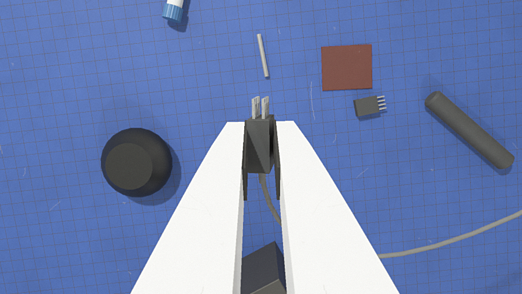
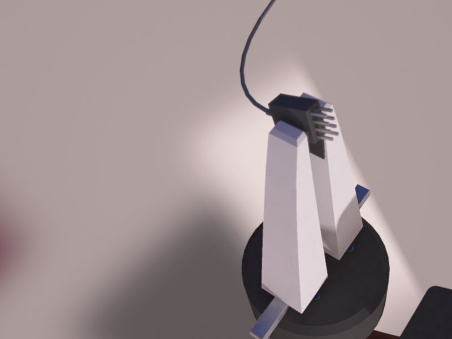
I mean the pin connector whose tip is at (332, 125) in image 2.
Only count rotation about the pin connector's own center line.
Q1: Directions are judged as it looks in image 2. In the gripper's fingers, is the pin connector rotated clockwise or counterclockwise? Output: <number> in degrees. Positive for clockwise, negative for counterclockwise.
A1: 9

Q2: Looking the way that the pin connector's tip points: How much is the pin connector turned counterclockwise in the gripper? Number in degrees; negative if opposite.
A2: 9

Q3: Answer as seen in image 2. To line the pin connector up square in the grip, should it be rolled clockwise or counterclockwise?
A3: counterclockwise

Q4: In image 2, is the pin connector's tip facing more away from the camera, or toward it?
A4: toward

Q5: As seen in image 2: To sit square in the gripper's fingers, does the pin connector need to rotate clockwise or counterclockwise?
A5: counterclockwise
